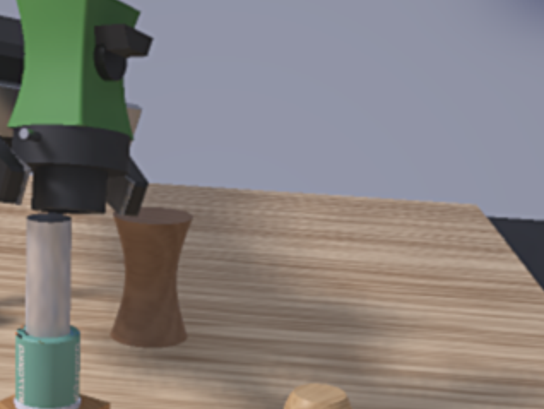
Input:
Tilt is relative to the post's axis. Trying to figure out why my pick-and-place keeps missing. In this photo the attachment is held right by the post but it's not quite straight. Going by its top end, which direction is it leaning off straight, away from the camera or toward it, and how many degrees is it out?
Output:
Away from the camera, 16°
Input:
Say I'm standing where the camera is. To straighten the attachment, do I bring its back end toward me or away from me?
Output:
Toward
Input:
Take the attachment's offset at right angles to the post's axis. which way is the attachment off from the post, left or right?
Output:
right
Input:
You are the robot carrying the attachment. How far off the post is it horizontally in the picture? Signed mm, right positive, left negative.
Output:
+6.6 mm
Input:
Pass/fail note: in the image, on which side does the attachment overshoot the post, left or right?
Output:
Right
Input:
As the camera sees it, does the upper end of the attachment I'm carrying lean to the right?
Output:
Yes
